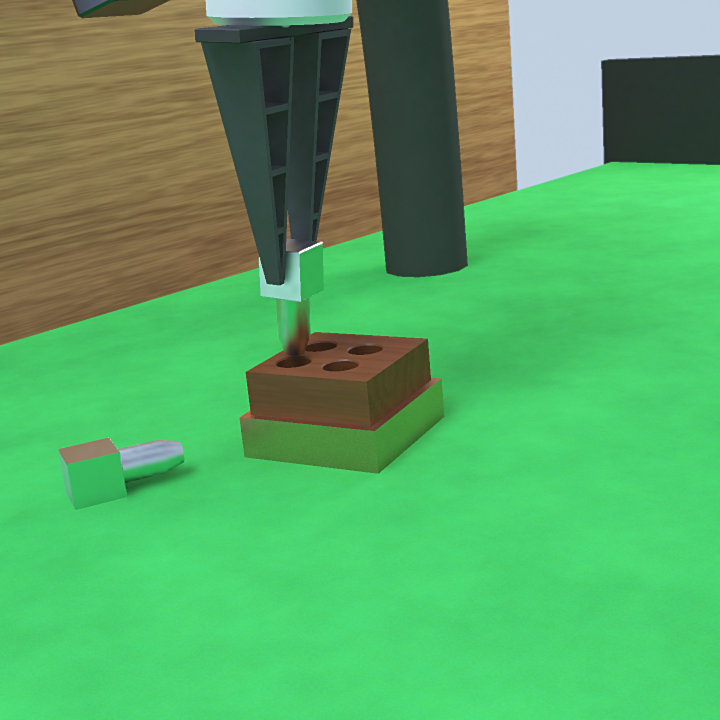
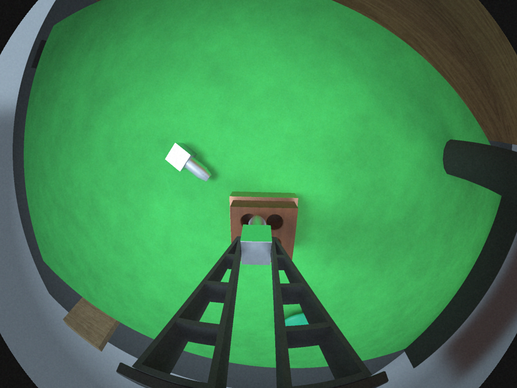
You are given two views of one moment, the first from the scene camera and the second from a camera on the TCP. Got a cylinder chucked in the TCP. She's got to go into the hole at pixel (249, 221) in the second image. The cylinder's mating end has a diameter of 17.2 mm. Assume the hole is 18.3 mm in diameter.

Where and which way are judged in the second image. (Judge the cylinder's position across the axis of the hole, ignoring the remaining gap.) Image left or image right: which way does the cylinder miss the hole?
Image right

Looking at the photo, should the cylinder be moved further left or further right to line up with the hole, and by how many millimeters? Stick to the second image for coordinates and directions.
Further left, 8.4 mm

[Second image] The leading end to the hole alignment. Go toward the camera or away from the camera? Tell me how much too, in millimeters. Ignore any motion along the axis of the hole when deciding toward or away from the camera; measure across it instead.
Away, 5.0 mm

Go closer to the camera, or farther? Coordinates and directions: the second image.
Farther.

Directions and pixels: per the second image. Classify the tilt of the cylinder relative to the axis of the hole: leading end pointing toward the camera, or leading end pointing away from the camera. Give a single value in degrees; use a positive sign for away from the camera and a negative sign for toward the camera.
-5

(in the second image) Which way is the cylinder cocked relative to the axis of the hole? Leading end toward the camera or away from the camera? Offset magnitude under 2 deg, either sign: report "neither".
Toward
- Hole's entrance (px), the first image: (293, 361)
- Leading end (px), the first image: (294, 352)
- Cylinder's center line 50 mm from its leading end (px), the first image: (291, 259)
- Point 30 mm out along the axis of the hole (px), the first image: (287, 305)
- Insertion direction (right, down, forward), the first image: [0.09, 0.95, 0.30]
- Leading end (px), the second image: (257, 219)
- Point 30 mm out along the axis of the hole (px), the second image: (247, 235)
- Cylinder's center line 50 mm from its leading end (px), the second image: (256, 248)
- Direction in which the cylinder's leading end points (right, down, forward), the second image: [0.01, -0.35, 0.94]
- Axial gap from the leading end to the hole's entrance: 2.2 mm
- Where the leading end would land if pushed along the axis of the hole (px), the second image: (257, 218)
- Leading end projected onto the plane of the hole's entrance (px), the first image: (295, 356)
